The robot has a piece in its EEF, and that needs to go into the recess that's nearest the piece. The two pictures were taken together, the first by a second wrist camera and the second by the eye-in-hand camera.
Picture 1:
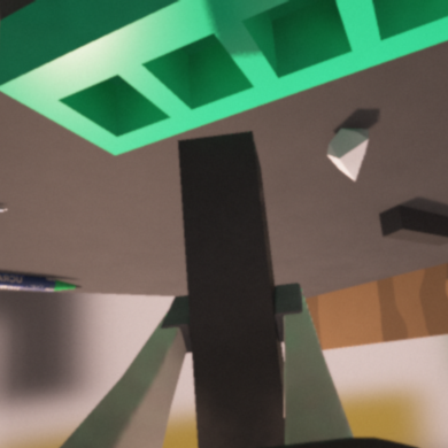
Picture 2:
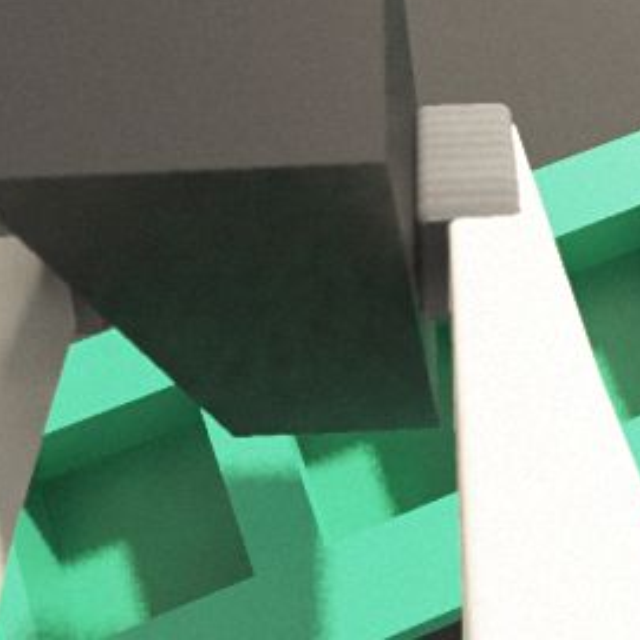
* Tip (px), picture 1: (222, 155)
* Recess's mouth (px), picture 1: (201, 76)
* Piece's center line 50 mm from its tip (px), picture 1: (237, 314)
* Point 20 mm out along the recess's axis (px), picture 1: (205, 133)
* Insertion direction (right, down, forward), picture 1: [-0.11, -0.97, 0.20]
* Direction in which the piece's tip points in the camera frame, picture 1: [-0.13, -0.96, 0.23]
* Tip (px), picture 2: (336, 331)
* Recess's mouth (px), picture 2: (388, 407)
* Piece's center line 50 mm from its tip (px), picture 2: (272, 189)
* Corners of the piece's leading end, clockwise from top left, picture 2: (237, 239), (432, 231), (439, 427), (233, 437)
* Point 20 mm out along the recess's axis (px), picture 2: (380, 371)
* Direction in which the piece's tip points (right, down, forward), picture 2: [-0.01, 0.38, 0.92]
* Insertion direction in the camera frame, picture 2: [-0.03, 0.41, 0.91]
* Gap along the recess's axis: 26.2 mm
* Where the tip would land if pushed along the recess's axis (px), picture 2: (352, 383)
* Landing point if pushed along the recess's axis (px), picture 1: (217, 81)

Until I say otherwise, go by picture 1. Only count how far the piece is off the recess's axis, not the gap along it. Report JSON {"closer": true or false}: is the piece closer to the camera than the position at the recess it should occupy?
{"closer": false}

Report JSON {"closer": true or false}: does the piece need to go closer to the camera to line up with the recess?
{"closer": true}

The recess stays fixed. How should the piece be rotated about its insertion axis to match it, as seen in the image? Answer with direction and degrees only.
counterclockwise 19 degrees

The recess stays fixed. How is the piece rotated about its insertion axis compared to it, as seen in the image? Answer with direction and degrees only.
clockwise 19 degrees

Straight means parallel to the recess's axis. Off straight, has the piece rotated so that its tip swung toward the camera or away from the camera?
Away from the camera

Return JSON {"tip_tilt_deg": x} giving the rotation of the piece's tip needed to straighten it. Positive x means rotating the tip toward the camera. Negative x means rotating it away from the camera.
{"tip_tilt_deg": 2}

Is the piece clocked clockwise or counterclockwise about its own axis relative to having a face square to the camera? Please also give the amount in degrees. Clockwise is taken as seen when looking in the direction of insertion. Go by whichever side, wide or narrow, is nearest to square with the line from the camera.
Counterclockwise, 9°

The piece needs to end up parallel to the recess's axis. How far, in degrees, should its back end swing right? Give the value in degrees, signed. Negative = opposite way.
-1

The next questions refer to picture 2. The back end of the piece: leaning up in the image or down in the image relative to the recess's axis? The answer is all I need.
Down

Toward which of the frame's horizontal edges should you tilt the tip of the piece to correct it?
Toward the bottom edge
